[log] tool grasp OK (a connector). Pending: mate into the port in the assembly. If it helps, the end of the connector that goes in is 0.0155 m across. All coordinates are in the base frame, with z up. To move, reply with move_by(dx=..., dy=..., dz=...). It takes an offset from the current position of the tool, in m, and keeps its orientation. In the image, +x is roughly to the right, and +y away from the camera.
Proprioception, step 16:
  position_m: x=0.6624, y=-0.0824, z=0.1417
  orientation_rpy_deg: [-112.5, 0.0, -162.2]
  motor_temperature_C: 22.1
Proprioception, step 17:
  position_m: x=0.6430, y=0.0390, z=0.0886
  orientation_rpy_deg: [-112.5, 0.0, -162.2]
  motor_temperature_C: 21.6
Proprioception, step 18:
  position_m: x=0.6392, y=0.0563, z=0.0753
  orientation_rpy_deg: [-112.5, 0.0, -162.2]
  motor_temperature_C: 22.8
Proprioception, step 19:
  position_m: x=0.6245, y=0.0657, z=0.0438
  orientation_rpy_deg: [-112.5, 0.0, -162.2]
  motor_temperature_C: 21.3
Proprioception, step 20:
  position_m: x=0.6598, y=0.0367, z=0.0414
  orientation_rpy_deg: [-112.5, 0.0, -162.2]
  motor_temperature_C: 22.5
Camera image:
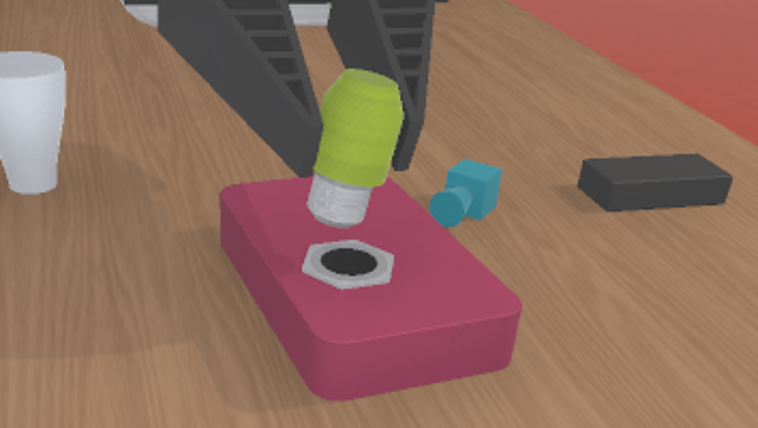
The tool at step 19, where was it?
x=0.6245, y=0.0657, z=0.0438
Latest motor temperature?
22.5 C
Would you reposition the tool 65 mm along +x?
move_by(dx=0.0650, dy=0.0000, dz=0.0000)
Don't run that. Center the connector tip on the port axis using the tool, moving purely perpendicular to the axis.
move_by(dx=0.0051, dy=-0.0004, dz=0.0000)
